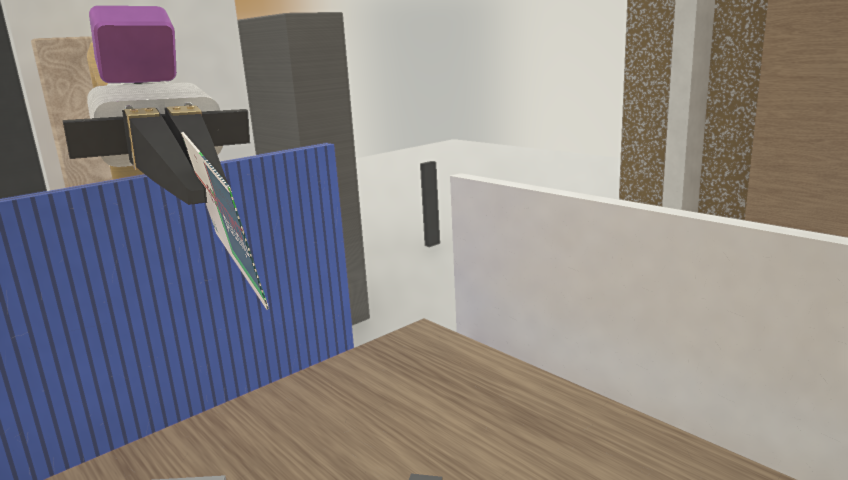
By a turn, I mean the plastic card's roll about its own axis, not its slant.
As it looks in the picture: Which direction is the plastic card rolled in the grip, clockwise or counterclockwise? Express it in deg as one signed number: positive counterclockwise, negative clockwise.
12
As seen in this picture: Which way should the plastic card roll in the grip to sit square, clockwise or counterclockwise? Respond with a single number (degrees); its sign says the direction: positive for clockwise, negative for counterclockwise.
12
